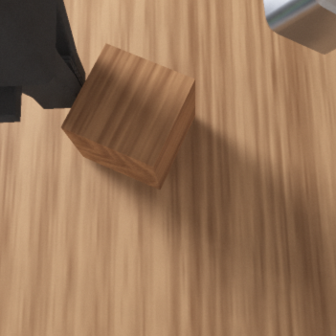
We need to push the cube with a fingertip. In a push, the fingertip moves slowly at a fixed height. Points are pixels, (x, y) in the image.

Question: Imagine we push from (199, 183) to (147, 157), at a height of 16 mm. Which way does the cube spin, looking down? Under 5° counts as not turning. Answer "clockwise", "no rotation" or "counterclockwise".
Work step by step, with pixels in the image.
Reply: In the image, it goes mostly left.
The center of mass is at (134, 121). Projected to the push's height, it's at (136, 126).
The push's line passes below the center of mass.
Pushing left, below the center of mass, turns it clockwise.
Answer: clockwise
